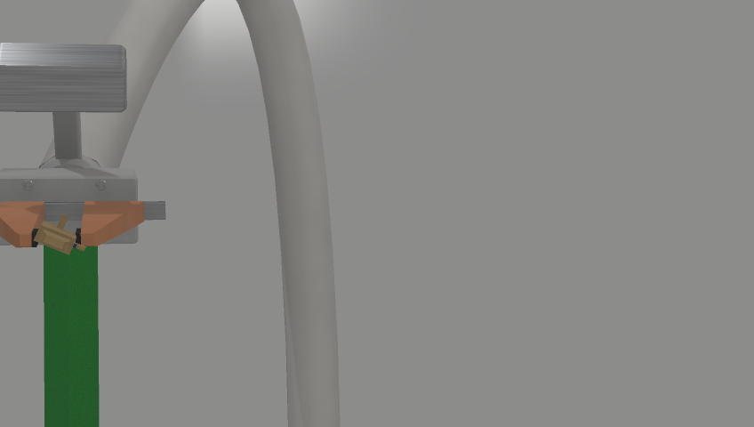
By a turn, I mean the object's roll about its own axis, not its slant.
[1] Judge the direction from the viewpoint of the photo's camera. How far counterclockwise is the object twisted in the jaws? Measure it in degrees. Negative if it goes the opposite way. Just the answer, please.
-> -24

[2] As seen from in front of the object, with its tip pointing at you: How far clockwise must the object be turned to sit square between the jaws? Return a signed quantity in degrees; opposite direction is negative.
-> -24

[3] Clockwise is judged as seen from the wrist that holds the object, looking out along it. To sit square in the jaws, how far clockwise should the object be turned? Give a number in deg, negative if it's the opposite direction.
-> +24
